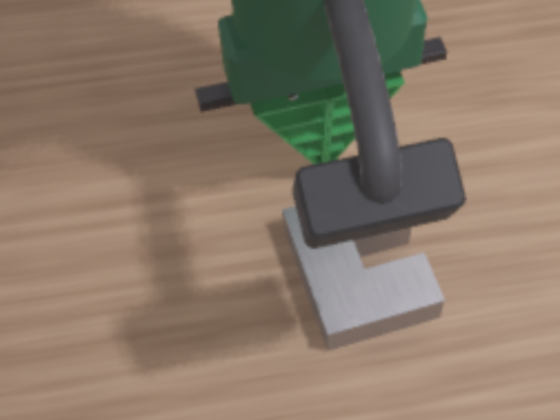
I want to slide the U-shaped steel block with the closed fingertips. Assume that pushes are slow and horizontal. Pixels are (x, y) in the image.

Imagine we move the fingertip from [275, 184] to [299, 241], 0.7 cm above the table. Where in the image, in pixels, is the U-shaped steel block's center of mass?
[357, 264]

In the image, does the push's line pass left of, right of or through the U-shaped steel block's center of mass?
Left of it

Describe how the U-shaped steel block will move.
It slides, and turns counterclockwise by about 10° (seen from above).
